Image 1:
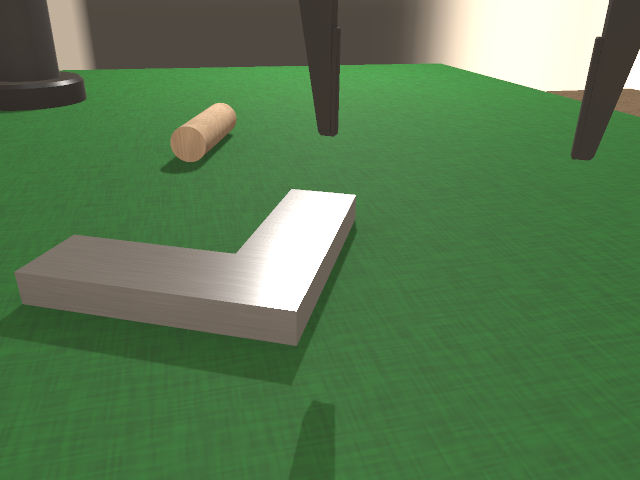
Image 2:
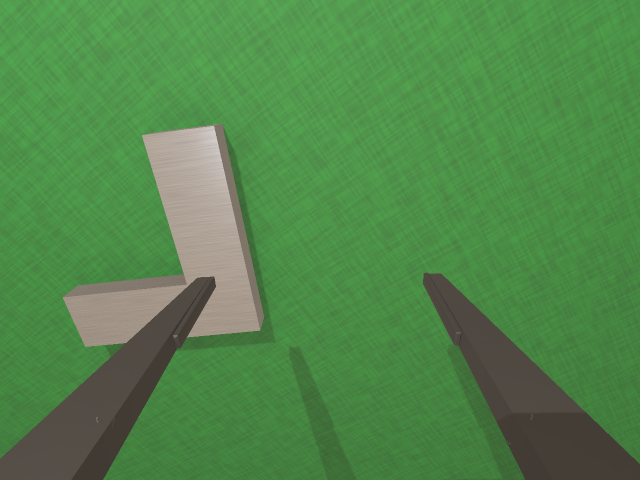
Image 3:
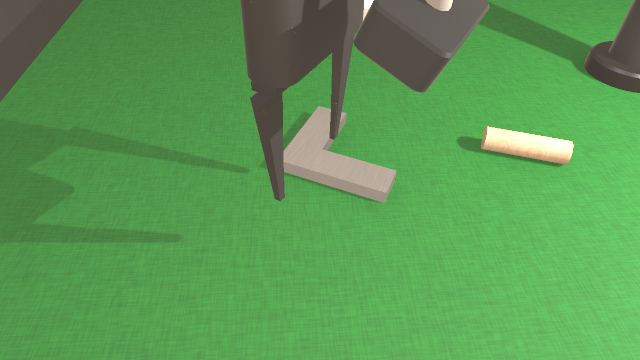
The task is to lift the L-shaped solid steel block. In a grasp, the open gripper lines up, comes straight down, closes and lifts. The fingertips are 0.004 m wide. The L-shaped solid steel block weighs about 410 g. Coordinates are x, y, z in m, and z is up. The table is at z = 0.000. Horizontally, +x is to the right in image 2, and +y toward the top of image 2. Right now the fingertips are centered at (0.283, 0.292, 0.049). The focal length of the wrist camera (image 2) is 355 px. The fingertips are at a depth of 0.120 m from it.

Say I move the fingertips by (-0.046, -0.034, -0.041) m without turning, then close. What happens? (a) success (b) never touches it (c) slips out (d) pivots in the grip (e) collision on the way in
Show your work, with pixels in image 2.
Open fingertips: (153, 300) and (297, 298)
Their height above the table: 0.008 m
Way in: a finger hits the L-shaped solid steel block at (148, 307).
Answer: e
